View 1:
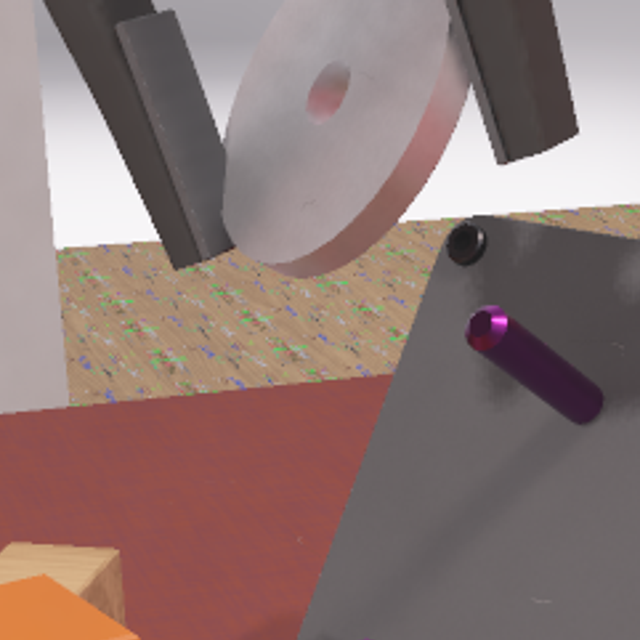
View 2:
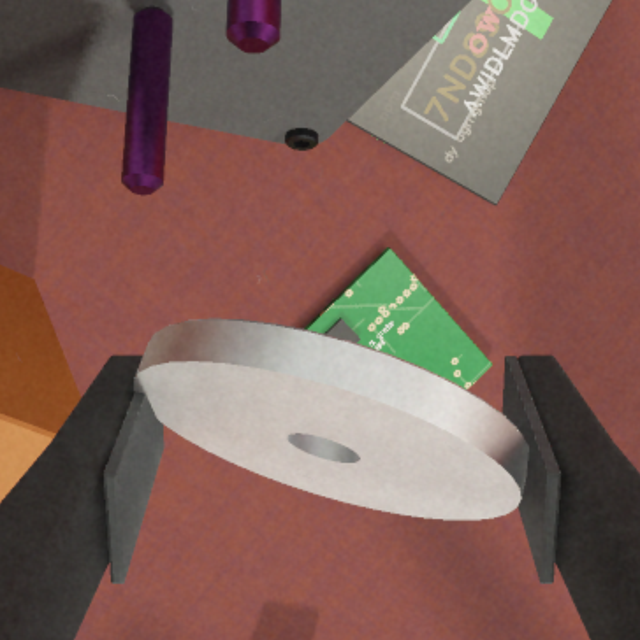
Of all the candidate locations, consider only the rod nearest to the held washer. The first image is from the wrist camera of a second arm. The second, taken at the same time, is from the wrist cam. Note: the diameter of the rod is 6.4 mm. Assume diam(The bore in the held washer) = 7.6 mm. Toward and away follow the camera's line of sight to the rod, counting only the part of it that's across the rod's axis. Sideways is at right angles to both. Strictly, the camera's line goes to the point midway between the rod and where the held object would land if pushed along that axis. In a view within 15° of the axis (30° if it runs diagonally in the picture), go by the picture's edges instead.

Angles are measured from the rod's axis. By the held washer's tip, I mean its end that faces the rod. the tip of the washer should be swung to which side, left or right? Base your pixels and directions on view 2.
left
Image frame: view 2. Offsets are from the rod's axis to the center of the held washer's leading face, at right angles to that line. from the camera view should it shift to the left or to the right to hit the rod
to the left
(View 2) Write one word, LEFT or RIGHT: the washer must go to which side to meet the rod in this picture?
LEFT
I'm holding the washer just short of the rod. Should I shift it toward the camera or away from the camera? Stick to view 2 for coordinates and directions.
I should shift it away from the camera.
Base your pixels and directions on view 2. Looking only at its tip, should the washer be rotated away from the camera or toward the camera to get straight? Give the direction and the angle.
Toward the camera, 5°
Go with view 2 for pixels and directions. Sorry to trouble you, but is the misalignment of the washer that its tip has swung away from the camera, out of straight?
Yes
